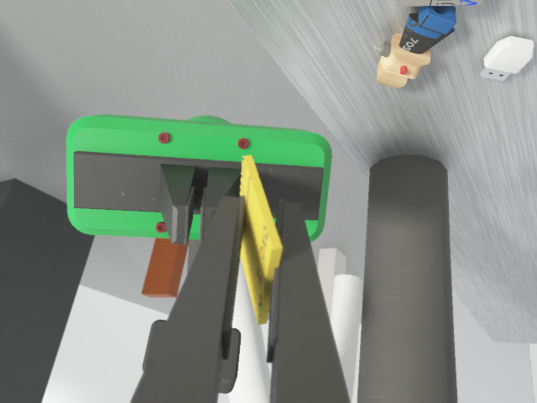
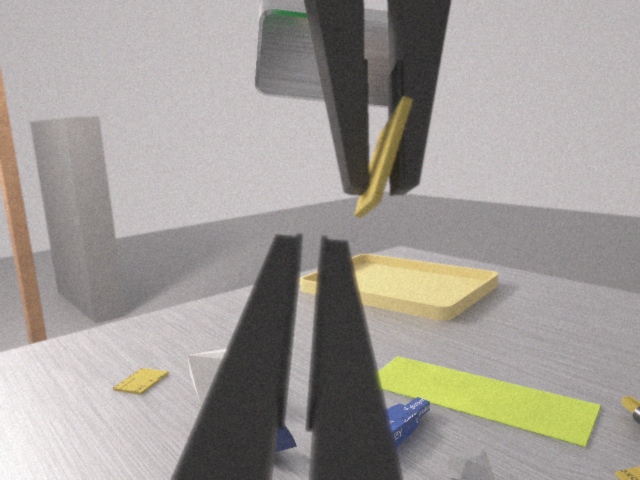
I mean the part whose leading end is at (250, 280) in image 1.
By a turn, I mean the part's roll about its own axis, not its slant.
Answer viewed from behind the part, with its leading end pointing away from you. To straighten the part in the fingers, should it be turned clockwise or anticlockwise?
clockwise
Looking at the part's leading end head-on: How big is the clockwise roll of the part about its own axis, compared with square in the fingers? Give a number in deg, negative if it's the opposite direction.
18
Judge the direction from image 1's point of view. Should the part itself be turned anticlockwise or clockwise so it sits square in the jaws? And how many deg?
18° clockwise
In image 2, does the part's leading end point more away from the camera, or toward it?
toward
